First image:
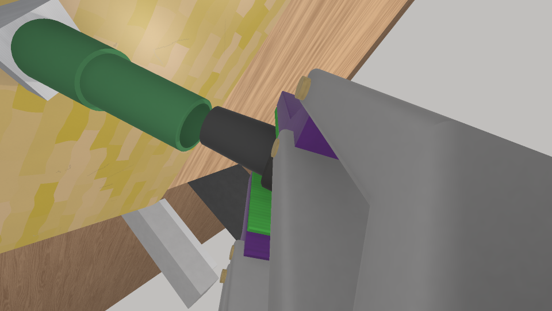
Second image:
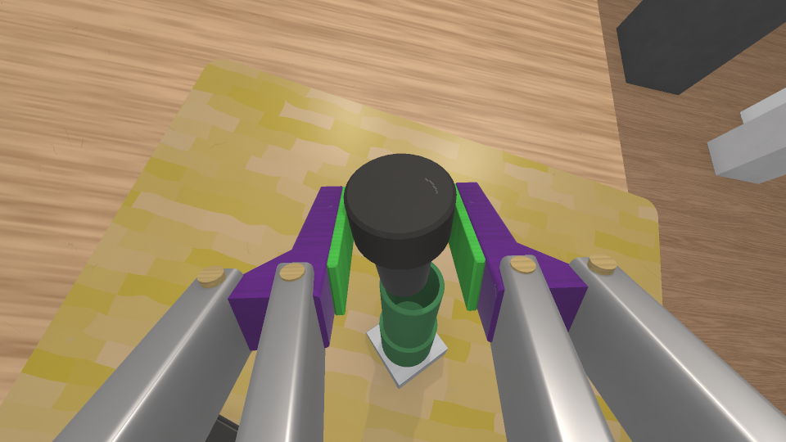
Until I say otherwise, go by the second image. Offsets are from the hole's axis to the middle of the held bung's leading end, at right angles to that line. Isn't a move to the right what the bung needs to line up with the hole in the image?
Yes
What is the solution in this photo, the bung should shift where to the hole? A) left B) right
B
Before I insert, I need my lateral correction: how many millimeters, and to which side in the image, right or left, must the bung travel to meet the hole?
3.3 mm, right
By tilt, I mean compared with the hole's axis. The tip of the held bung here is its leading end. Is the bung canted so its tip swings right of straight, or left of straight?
Right
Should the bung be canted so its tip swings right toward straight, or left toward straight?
Left
